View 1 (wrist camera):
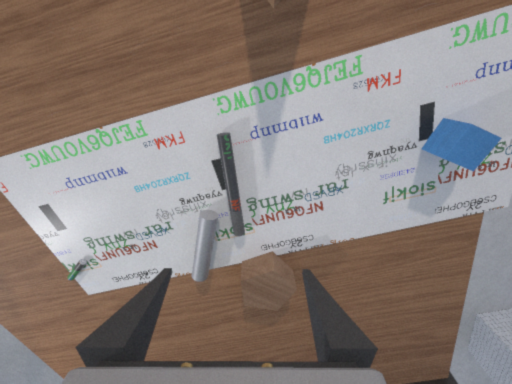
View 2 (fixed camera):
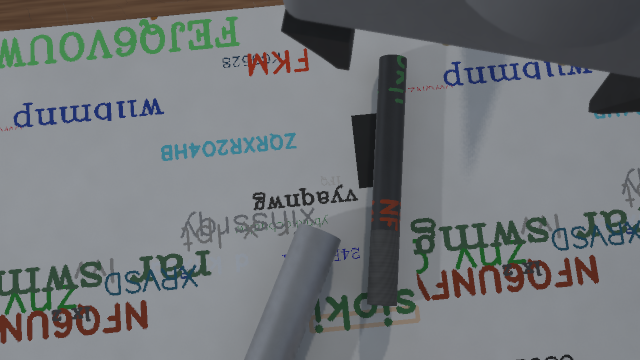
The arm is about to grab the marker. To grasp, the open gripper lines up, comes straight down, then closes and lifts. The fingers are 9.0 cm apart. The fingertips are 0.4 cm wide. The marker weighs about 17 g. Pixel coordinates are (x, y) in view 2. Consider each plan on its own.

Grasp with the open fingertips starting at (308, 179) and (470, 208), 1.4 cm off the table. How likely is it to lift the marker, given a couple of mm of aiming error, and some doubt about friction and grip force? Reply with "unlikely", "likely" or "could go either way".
unlikely

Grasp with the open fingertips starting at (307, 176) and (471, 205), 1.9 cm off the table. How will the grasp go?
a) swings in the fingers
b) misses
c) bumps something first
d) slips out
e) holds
b

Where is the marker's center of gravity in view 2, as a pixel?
(387, 179)

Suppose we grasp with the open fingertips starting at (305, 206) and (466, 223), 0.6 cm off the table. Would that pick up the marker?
Yes

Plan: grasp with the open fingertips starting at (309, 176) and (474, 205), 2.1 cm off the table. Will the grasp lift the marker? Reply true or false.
false
